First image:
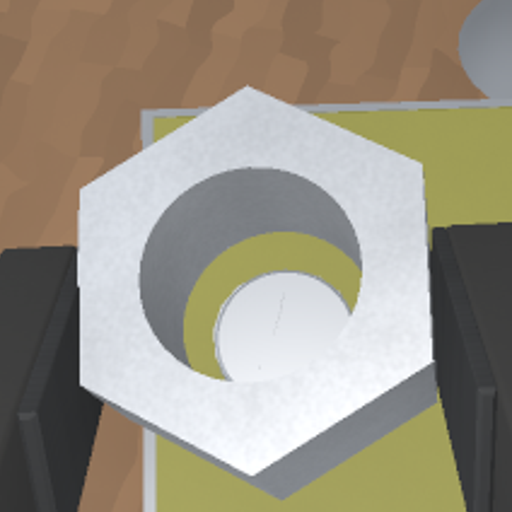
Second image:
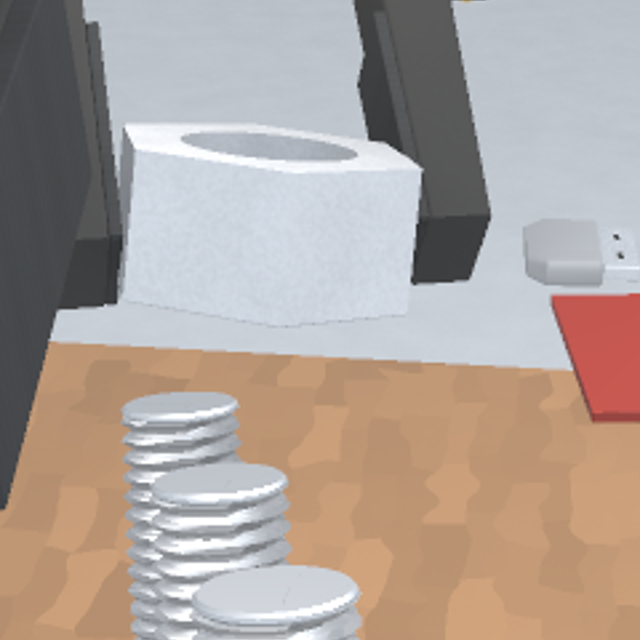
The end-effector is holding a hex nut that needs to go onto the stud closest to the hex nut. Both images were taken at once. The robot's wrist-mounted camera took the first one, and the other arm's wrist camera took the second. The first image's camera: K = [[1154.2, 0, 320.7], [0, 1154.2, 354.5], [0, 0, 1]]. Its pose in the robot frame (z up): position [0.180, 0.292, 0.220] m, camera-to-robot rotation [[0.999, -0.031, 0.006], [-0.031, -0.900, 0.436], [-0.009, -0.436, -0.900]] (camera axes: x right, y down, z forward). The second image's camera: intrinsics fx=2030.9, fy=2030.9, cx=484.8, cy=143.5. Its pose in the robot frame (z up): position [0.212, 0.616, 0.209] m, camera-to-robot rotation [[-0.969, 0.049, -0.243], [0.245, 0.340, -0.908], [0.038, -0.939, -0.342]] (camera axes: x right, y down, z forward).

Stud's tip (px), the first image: (286,338)
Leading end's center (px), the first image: (278,323)
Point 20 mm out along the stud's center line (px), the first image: (282,311)
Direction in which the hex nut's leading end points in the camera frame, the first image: [0.12, 0.25, 0.96]
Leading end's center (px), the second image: (256,290)
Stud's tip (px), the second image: (274,588)
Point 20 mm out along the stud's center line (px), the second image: (269,445)
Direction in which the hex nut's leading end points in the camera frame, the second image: [-0.11, 0.99, 0.13]
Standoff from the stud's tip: 41 mm
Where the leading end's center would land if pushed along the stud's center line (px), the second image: (267,576)
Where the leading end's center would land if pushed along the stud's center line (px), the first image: (288,375)

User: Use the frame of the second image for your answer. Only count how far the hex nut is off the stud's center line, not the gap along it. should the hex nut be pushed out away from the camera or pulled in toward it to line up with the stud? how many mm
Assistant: pulled in toward the camera, 6 mm

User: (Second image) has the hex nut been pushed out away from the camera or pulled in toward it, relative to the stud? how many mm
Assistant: pushed out away from the camera, 6 mm

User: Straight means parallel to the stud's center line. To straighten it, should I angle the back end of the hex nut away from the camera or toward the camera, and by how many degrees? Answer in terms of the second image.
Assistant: Away from the camera, 4 degrees

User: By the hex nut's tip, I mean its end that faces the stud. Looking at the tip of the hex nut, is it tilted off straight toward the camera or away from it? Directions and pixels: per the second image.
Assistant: Away

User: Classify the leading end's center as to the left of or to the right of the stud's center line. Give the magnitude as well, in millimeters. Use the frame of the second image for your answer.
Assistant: Left, 1 mm

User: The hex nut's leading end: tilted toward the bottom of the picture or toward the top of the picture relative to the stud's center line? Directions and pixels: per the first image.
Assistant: Down
